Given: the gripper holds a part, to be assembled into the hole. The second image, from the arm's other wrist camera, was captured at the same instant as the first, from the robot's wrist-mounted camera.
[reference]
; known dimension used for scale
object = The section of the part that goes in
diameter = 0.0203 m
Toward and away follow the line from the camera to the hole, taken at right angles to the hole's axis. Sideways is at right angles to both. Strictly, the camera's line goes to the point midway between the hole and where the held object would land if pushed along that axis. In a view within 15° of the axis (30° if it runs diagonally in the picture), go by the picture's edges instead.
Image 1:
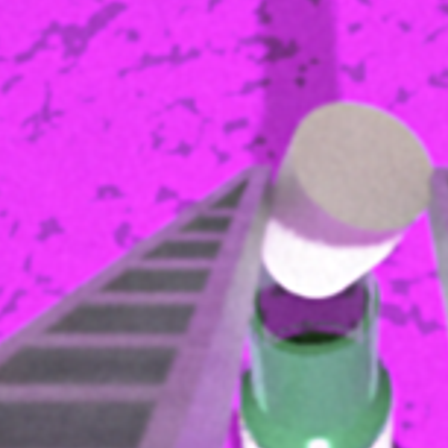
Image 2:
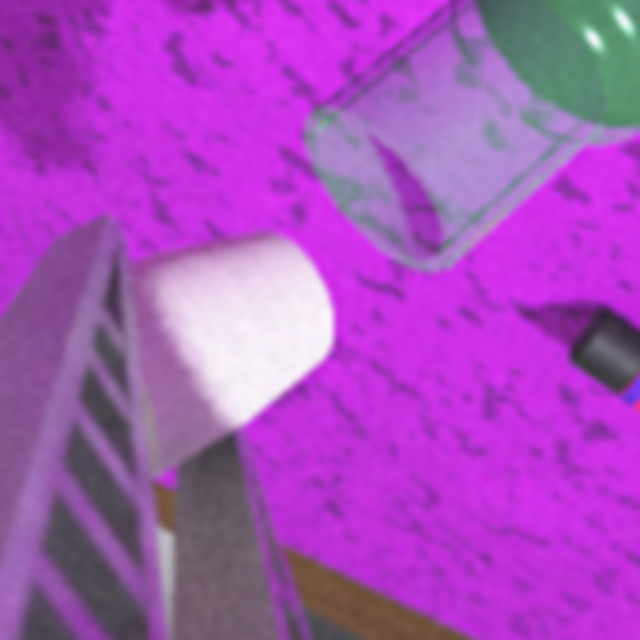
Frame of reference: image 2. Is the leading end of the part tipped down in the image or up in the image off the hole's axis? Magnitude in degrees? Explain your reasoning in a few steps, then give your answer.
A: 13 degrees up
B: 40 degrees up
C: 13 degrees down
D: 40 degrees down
Leading end at [281, 298]
10 mm back along its center line: [211, 331]
If it were straight, that would be at [215, 355]
The difference has a component of 20.2 px up in the image
At about 9.31 px/mm, that's 20.2 / 9.31 = 2.2 mm
Its back end leans asin(2.2 / 10) = 13° that way, so its leading end points down in the image
=> C
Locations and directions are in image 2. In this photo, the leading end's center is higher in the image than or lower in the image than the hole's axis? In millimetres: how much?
2.2 mm lower
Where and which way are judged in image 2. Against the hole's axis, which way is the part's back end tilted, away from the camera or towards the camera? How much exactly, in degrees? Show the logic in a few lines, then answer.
If it were straight, the part would be seen about 71° from end-on
It's seen about 55° from end-on
Its back end leans 71 - 55 = 16° towards the camera, so its leading end points away from the camera
=> 16 degrees towards
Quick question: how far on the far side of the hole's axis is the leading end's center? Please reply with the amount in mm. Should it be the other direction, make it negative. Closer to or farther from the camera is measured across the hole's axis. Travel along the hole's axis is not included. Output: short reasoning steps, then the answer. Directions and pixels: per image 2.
Image 2: leading end at [281, 298], hole at [376, 191]
Image 1: leading end at [309, 249], hole at [311, 295]
Let g be the gap along the axis, d the offset away from image 2's camera, and s the offset downward in image 2
s ≈ 2.2 mm
In image 2 it looks 15.8 mm out along the axis: 0.91 g + 0.42 d = 15.8
In image 1 it looks 0.0 mm across the axis (right is positive): -0.46 d - 0.89 s = 0.0
Solving: g = 19.3 mm, d = -4.3 mm
=> -4.3
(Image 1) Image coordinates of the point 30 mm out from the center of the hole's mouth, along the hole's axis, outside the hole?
[306, 183]
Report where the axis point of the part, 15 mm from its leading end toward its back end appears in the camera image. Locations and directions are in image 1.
[340, 202]
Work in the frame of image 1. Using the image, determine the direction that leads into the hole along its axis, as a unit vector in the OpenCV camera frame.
[0.00, 0.73, 0.68]
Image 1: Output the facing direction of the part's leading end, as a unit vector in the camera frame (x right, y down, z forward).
[-0.33, 0.59, 0.73]
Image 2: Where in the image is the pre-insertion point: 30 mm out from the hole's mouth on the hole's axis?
[191, 349]
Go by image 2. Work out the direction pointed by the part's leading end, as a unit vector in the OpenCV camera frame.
[0.80, -0.31, 0.52]
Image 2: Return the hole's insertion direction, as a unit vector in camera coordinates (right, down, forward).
[0.75, -0.59, 0.30]
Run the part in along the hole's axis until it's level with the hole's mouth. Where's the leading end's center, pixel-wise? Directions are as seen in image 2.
[401, 194]
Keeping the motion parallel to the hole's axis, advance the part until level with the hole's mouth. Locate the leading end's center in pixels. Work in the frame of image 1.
[312, 318]
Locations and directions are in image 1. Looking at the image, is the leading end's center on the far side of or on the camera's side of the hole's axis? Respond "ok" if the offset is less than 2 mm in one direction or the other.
Camera's side
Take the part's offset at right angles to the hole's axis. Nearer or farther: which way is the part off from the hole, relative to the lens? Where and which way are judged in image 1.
Nearer
